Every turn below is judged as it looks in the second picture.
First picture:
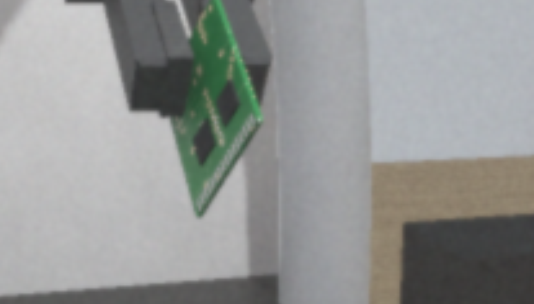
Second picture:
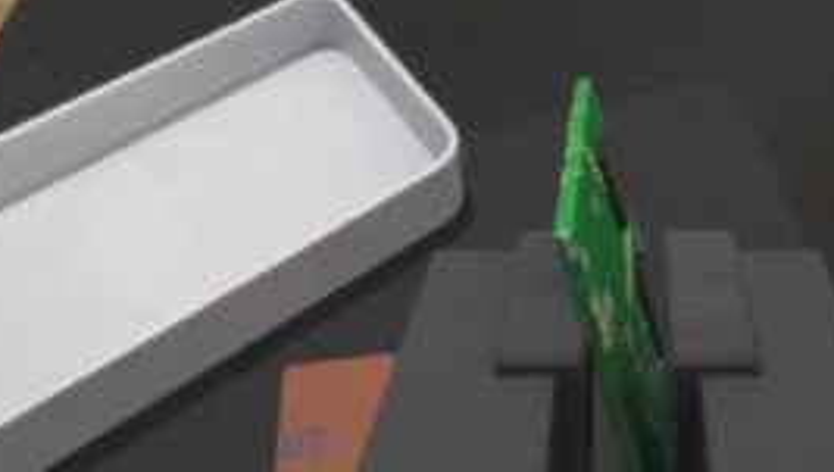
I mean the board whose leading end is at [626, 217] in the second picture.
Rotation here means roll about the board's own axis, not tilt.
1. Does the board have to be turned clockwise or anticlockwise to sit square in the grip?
clockwise
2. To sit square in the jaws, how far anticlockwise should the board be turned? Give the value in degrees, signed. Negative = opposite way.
-17.3
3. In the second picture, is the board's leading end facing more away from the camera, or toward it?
away
